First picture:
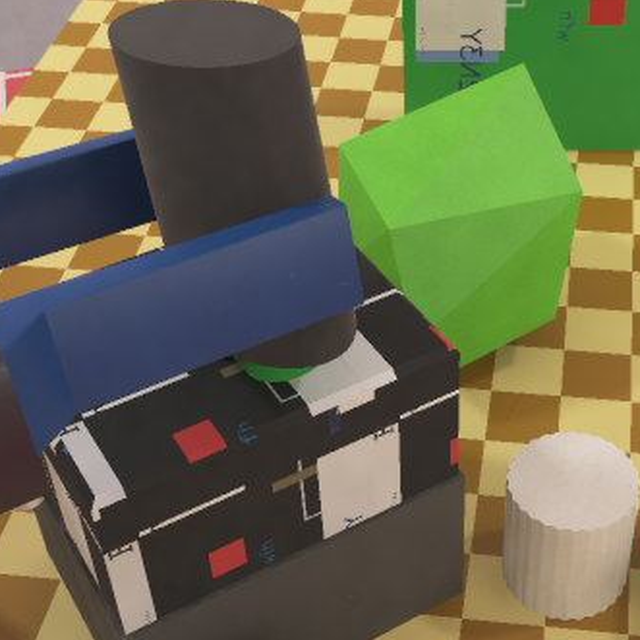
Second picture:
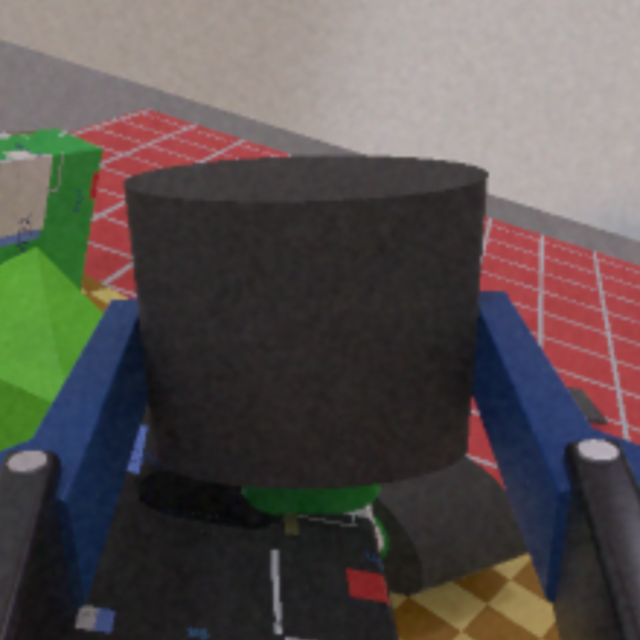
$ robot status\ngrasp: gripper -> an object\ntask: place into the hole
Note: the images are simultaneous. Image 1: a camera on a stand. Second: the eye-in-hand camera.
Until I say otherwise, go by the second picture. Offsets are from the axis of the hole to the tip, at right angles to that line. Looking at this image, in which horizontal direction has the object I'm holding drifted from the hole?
To the right.

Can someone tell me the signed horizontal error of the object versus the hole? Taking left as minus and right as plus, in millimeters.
+18 mm

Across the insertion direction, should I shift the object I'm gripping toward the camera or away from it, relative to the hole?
I should shift it toward the camera.

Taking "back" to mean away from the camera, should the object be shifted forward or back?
forward

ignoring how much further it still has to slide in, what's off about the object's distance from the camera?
it's too far

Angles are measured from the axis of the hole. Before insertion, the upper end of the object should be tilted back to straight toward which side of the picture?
Right

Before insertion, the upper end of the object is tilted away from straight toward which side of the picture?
Left

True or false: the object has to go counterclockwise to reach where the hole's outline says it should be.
True.

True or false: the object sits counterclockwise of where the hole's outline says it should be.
False.

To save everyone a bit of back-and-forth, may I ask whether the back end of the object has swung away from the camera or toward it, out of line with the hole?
Toward
